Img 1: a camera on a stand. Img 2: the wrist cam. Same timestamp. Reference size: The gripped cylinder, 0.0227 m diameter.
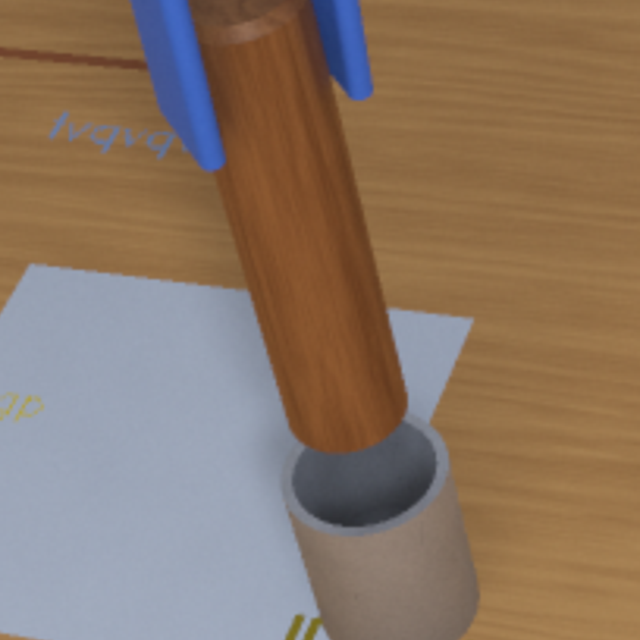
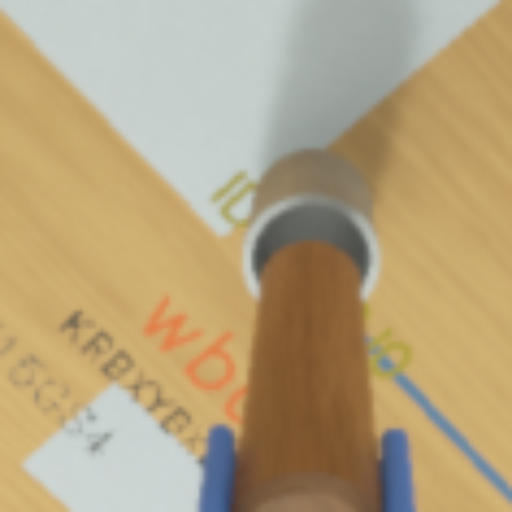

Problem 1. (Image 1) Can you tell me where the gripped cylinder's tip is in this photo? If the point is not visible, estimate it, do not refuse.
[349, 415]

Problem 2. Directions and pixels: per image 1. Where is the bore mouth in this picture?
[364, 470]

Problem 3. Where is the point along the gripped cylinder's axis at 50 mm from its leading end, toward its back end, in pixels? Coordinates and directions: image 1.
[296, 216]

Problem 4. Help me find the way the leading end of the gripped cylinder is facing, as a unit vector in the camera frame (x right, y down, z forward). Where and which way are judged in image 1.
[0.16, 0.67, 0.73]

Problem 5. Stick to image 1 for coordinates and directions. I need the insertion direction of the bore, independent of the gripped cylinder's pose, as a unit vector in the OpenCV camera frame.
[0.16, 0.67, 0.73]

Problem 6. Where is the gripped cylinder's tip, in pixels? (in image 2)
[310, 286]

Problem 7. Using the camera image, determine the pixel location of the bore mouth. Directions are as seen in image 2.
[311, 261]

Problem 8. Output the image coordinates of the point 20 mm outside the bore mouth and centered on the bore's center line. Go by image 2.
[310, 293]

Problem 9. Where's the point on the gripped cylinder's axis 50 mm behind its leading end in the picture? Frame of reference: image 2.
[308, 390]

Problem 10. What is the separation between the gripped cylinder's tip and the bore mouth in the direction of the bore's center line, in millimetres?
15.7 mm

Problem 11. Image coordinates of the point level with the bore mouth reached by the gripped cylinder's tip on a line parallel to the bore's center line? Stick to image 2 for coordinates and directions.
[311, 261]

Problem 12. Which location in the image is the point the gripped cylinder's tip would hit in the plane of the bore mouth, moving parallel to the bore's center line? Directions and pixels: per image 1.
[364, 470]
